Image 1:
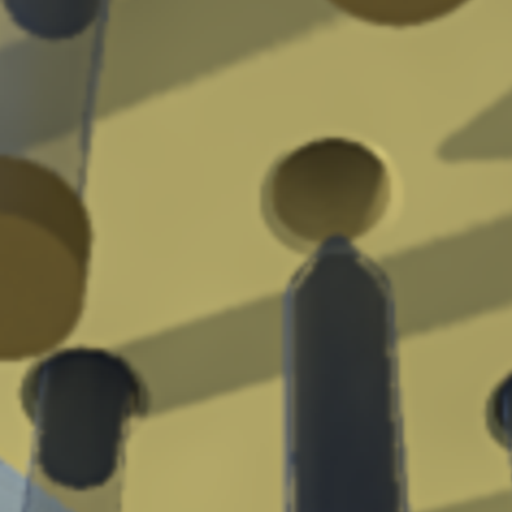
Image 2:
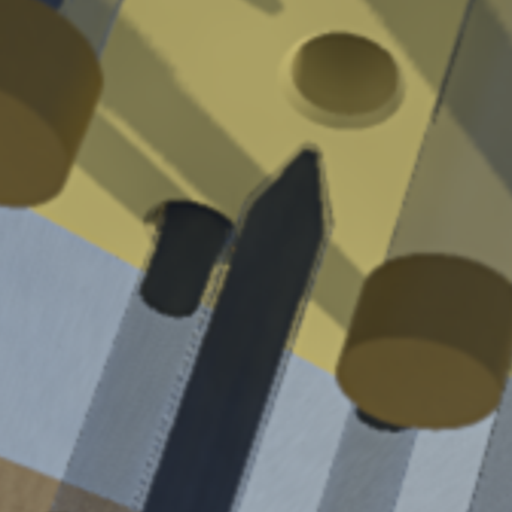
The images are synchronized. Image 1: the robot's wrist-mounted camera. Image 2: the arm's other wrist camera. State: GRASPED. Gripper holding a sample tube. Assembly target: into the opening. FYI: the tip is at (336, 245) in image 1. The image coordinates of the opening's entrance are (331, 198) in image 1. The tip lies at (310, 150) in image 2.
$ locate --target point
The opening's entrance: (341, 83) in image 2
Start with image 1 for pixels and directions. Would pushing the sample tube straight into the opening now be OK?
Yes. It's lined up and straight, so slide it straight in.
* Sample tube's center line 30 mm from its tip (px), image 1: (344, 433)
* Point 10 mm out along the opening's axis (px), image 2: (317, 152)
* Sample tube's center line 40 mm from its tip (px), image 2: (206, 452)
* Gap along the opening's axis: 10 mm
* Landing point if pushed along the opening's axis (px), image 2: (334, 81)
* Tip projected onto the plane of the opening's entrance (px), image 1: (334, 192)
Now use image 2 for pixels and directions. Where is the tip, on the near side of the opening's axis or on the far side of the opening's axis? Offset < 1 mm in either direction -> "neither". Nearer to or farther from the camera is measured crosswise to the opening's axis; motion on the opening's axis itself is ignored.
neither
